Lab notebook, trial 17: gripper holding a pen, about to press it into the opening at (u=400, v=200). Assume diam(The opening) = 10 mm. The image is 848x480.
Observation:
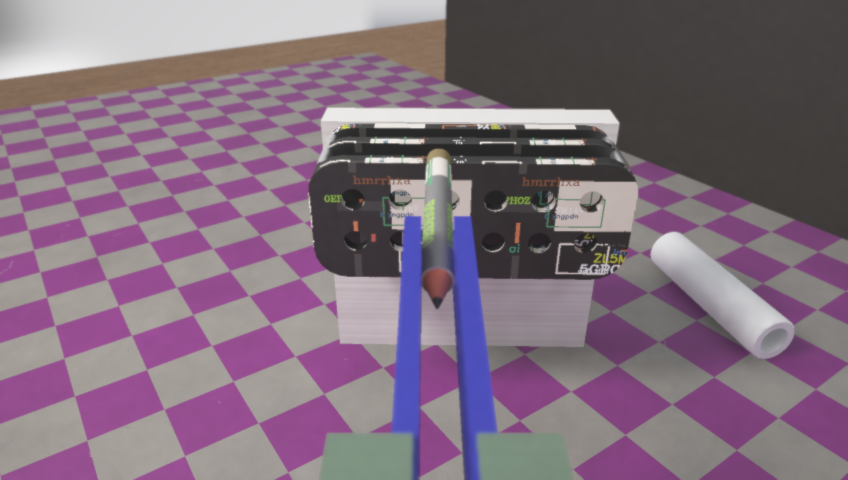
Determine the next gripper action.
Shift the pen 14.2 mm left and 25.6 mm to the far side. Then guide it straight in.
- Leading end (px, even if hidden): (438,158)
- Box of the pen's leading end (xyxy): [429, 150, 448, 167]
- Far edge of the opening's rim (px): (399,210)
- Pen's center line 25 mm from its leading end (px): (438,186)
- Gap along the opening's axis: 13.5 mm
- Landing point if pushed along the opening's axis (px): (438,145)
